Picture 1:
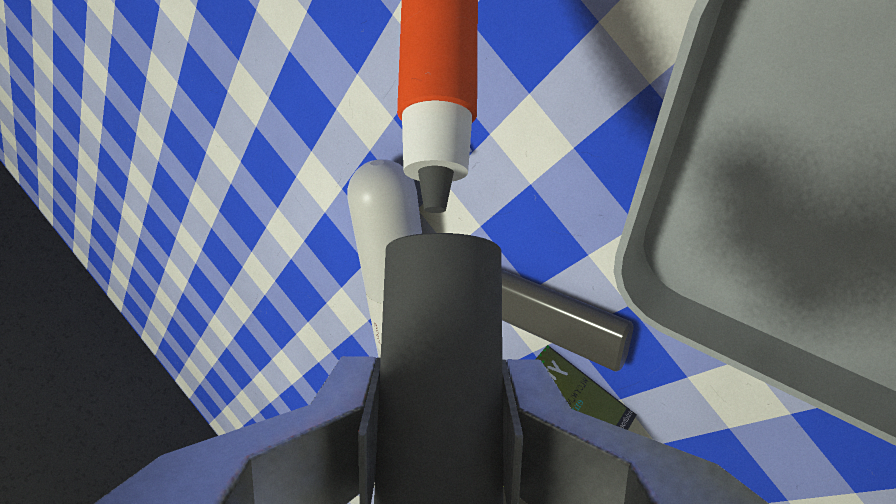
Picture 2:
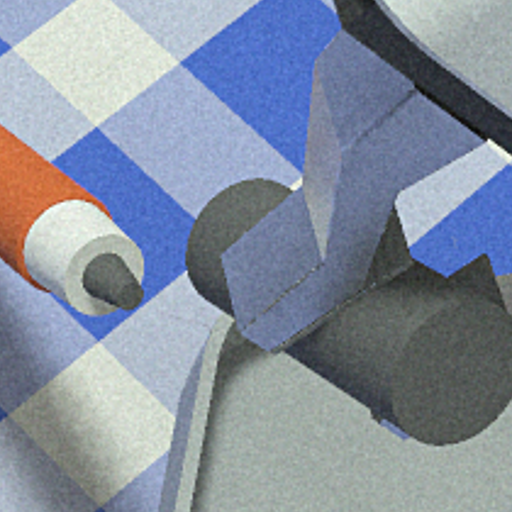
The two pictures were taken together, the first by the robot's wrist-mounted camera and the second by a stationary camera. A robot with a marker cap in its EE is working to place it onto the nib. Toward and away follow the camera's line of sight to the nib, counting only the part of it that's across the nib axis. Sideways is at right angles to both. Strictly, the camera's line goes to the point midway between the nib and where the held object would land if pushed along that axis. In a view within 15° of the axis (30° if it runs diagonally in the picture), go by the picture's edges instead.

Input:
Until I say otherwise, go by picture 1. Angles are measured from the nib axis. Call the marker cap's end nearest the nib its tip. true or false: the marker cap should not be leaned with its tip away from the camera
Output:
true
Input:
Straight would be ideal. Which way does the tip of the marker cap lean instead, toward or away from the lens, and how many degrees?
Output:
Away from the lens, 3°
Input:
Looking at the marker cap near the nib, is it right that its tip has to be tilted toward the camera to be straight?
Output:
Yes
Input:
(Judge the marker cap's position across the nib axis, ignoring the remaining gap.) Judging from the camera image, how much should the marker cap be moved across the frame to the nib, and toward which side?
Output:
1.8 mm toward the left
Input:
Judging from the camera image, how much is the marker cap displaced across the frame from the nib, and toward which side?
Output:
1.8 mm toward the right
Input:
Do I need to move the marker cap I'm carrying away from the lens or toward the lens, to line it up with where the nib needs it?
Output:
I need to move it away from the lens.
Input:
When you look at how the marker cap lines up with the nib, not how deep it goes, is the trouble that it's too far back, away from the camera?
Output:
No
